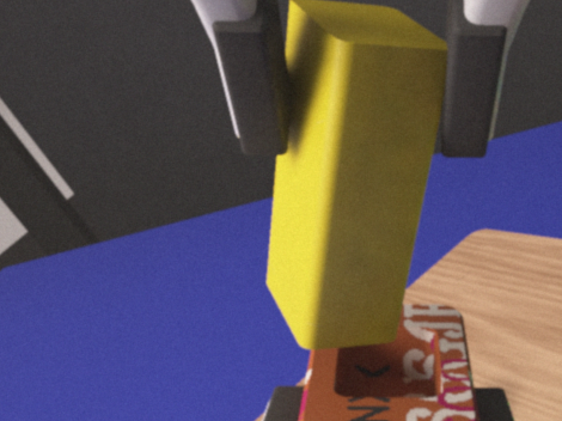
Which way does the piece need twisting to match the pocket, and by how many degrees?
Clockwise, 23°
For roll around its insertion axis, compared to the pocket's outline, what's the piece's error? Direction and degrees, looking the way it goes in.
Counterclockwise 23°
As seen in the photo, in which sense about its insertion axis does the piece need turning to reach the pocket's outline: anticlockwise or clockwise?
clockwise
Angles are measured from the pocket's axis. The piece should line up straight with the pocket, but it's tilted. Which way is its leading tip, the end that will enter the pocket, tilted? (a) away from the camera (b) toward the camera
a
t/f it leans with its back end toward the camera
true
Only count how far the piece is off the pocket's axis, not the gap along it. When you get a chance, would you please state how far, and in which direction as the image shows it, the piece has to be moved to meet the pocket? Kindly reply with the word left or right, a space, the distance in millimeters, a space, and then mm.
right 10 mm
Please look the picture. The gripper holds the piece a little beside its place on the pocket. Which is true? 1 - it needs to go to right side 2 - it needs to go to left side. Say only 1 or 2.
1
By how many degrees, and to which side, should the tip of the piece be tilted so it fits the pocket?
9° to the right
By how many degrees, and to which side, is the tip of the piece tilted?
9° to the left
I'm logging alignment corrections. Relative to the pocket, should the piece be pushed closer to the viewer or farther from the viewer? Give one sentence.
It should be pushed closer to the viewer.
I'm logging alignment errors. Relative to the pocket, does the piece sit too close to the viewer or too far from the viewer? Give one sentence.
It sits too far from the viewer.
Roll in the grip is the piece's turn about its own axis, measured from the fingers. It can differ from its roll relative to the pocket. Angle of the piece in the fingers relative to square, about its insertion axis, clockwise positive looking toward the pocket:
-23°
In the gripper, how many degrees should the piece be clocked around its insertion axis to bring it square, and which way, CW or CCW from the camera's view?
23° CW
